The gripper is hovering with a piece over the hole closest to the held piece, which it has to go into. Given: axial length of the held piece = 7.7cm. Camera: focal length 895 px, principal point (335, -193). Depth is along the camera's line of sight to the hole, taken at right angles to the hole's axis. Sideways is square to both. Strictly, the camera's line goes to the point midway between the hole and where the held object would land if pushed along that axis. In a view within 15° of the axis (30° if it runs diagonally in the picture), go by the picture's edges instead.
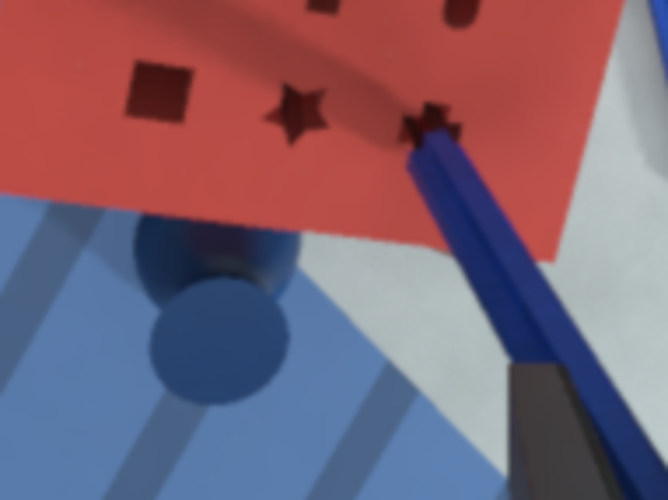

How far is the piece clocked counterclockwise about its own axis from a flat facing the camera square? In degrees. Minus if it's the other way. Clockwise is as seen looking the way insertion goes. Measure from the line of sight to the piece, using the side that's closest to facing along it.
-29

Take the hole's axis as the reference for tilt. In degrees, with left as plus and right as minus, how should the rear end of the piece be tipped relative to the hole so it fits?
+4°

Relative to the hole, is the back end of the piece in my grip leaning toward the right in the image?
Yes

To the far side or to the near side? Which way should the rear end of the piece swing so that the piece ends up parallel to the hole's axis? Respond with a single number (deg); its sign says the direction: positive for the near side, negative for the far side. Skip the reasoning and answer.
13

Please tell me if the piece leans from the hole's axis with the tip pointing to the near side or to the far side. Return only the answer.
Near side

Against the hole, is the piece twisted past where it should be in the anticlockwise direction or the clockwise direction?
anticlockwise

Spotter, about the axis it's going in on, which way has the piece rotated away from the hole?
Counterclockwise

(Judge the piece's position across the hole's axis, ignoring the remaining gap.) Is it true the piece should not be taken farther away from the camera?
Yes

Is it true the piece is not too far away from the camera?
No

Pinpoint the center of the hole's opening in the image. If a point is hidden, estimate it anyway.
(430, 132)

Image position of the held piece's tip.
(432, 155)

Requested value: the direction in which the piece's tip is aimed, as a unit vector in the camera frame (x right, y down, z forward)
[-0.29, -0.30, 0.91]

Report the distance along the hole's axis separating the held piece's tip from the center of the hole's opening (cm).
0.4

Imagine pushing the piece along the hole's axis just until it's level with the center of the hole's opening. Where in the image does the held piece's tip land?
(427, 143)
